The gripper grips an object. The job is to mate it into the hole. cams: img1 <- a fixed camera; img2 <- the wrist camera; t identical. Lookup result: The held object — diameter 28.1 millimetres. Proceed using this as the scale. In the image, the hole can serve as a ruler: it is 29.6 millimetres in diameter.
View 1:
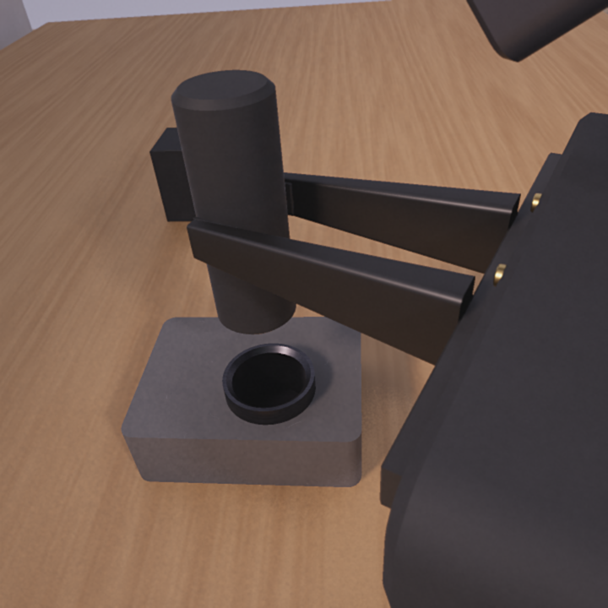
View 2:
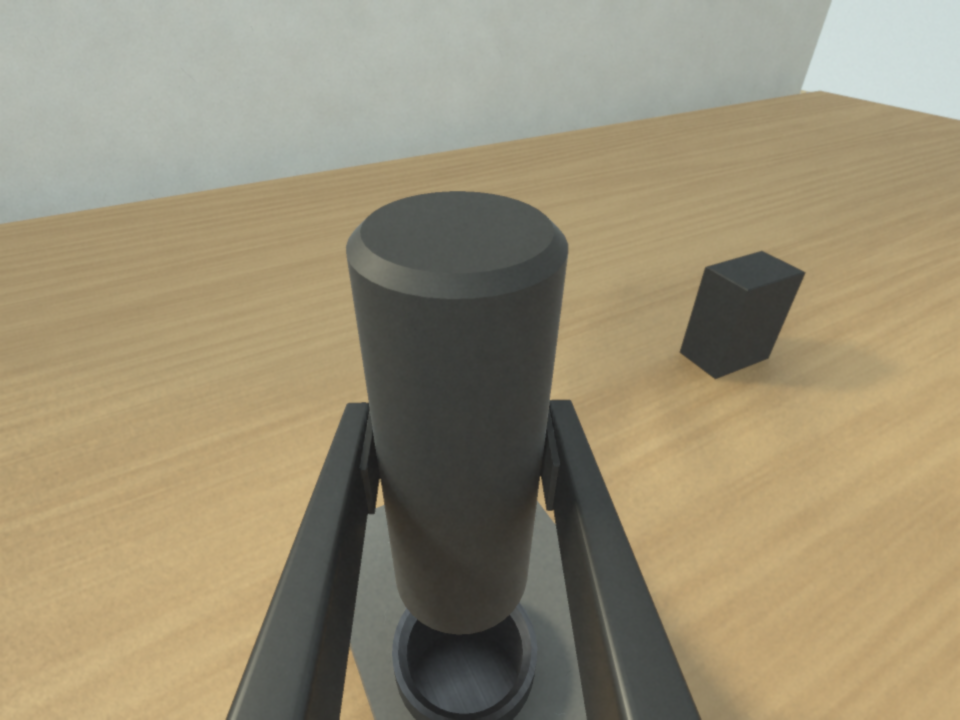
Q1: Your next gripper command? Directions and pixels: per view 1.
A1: It's lined up and straight, so push it straight in.
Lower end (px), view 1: (257, 311)
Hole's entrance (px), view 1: (268, 375)
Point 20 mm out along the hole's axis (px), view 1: (262, 338)
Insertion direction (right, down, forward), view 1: [0.07, 0.77, 0.63]
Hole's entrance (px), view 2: (464, 644)
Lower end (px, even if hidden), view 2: (461, 572)
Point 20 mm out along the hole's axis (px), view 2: (464, 604)
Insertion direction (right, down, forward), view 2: [-0.01, 0.79, 0.61]
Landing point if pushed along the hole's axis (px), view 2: (462, 644)
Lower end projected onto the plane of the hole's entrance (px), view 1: (267, 375)
